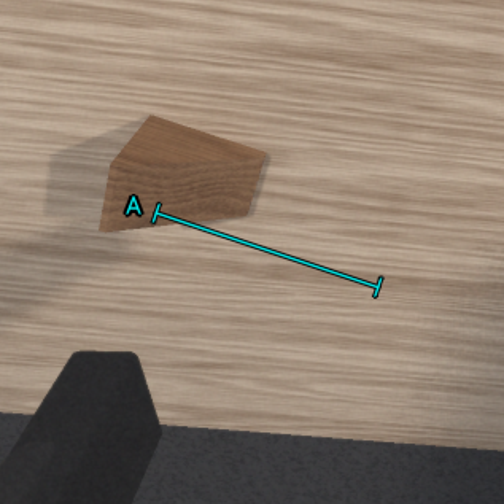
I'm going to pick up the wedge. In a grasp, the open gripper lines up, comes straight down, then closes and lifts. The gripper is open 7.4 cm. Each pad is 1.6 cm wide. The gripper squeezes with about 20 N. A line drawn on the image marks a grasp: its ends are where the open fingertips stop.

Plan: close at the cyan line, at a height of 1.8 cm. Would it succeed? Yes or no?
No
